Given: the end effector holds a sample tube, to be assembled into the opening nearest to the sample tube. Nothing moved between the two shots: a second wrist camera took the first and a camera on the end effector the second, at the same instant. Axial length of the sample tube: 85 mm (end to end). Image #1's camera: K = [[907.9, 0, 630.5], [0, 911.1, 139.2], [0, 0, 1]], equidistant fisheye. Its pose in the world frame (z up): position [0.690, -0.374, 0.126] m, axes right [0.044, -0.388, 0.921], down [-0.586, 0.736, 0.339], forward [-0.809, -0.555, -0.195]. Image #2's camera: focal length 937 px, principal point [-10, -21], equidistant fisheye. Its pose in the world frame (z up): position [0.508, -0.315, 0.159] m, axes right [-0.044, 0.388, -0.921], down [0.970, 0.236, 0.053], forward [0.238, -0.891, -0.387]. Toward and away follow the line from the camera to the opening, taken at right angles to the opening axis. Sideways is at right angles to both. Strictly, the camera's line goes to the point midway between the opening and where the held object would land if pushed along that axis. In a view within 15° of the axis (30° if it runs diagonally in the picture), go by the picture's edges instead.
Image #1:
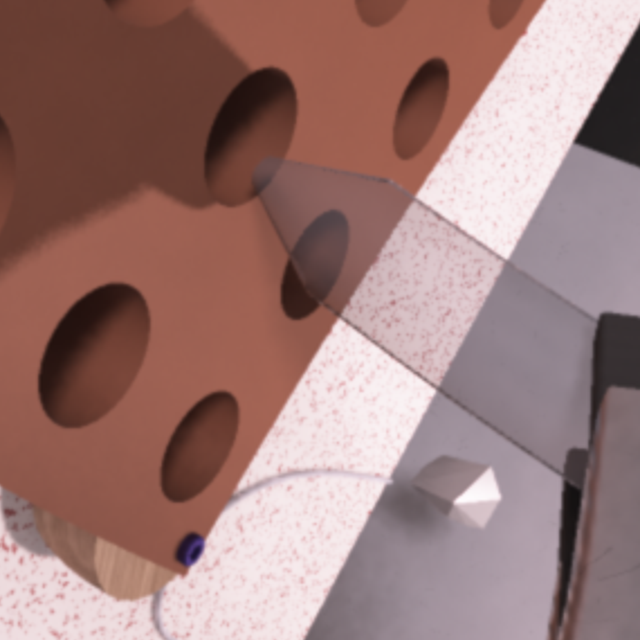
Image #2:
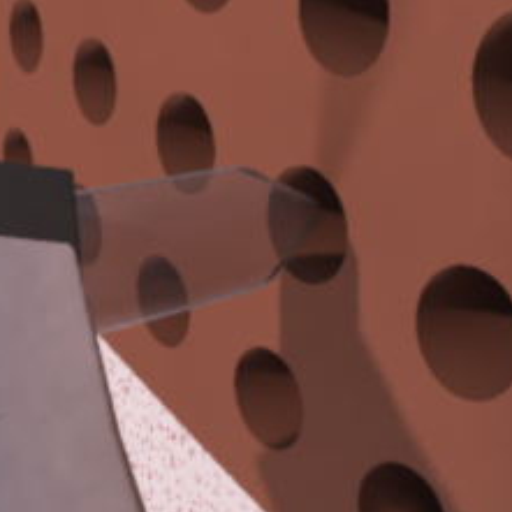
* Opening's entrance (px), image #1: [252, 137]
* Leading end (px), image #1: [263, 171]
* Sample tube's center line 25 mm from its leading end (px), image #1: [387, 264]
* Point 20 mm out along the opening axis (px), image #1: [361, 186]
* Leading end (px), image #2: [309, 211]
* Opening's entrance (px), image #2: [305, 225]
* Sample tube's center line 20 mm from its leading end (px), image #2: [233, 230]
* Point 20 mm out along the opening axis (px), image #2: [216, 248]
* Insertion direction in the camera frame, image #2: [0.92, -0.05, 0.39]
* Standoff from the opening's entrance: 2.2 mm
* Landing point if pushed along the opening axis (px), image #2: [318, 208]
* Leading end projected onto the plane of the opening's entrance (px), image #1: [252, 166]
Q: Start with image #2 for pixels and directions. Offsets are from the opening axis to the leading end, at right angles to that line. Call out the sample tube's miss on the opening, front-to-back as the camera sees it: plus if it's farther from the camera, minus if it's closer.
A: -4.4 mm
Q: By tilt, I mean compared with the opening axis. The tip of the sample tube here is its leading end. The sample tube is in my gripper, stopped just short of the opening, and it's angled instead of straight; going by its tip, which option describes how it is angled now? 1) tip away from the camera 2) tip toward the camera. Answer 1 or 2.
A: 1
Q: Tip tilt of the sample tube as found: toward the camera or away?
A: As found, the tip is tilted 11° away from the camera.
